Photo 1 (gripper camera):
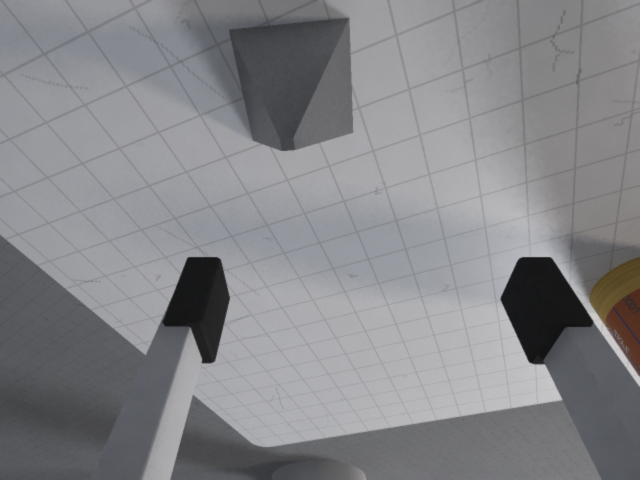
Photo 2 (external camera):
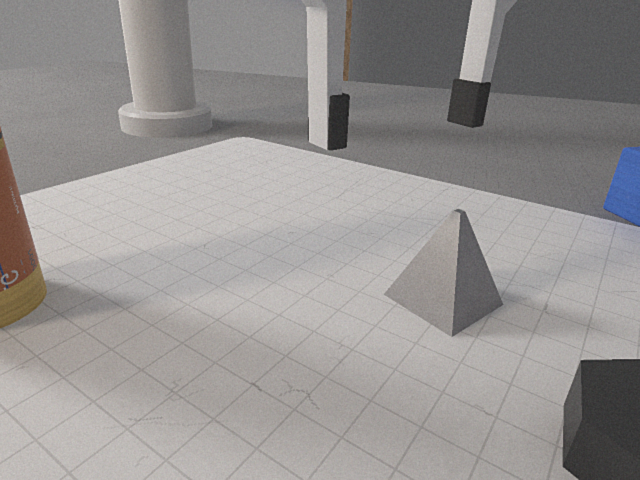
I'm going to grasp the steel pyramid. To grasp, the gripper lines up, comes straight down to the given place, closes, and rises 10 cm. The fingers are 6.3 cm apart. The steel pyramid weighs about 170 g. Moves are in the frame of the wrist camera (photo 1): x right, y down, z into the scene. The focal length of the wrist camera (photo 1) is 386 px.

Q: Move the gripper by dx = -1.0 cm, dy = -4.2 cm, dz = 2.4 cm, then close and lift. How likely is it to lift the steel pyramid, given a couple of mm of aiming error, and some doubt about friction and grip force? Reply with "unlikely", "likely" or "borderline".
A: likely

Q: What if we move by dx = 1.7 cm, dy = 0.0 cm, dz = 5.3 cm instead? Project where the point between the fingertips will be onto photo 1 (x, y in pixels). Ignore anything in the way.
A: (397, 264)

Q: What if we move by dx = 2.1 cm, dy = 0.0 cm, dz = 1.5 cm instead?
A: (438, 273)

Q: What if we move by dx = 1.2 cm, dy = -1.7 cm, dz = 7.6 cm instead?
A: (373, 220)

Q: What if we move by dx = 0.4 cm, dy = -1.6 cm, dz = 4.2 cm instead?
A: (364, 218)

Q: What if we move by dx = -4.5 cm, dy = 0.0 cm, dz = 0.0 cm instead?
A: (165, 278)
